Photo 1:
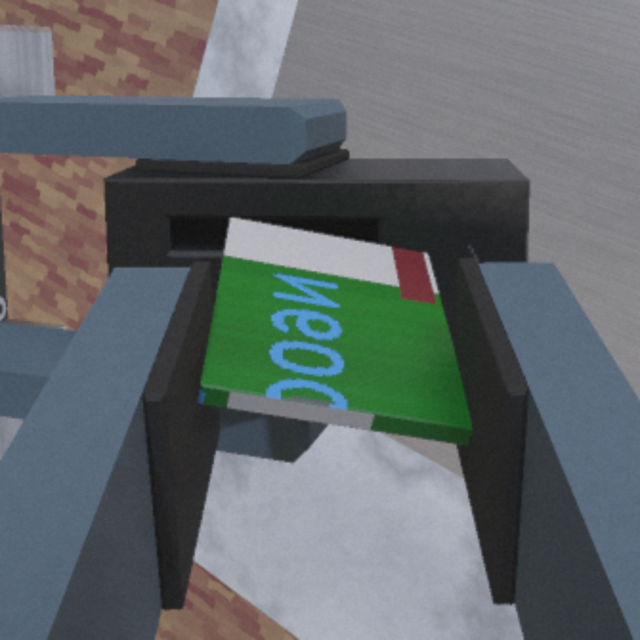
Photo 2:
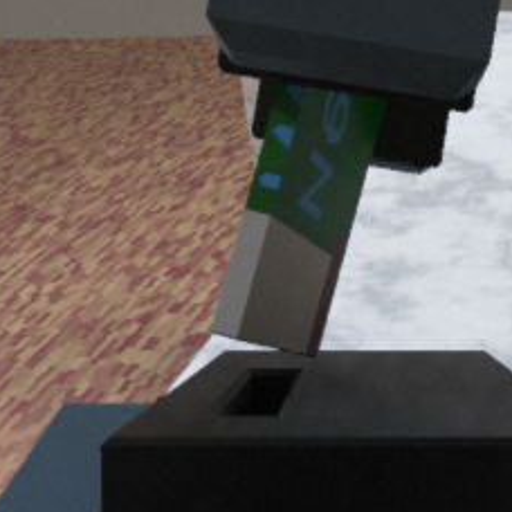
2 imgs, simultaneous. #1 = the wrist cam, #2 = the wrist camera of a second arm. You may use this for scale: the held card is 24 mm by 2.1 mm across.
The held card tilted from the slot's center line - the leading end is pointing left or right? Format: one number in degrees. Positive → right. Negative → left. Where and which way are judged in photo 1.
-6
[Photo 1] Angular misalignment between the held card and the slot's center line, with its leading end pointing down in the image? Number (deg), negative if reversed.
-15
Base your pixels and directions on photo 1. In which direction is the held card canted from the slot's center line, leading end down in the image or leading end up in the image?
up
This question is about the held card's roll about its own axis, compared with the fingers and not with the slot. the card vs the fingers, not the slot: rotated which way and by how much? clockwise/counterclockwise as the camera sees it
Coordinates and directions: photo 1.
clockwise, 13°
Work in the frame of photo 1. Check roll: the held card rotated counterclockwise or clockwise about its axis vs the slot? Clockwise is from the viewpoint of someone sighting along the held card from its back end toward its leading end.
clockwise
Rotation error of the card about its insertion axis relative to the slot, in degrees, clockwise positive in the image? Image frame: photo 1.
+13
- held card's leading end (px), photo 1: (328, 242)
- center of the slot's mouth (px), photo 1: (272, 236)
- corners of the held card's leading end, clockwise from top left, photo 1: (230, 216), (427, 253), (423, 267), (227, 232)
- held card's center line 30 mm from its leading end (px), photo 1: (337, 402)
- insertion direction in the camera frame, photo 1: [0.07, -0.15, 0.99]
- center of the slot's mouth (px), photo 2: (261, 388)
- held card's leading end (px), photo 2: (270, 347)
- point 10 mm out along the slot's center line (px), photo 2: (261, 258)
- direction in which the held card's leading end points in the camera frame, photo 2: [-0.26, 0.96, -0.07]
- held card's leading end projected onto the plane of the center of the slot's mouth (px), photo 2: (270, 376)
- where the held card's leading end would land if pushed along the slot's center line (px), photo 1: (330, 238)
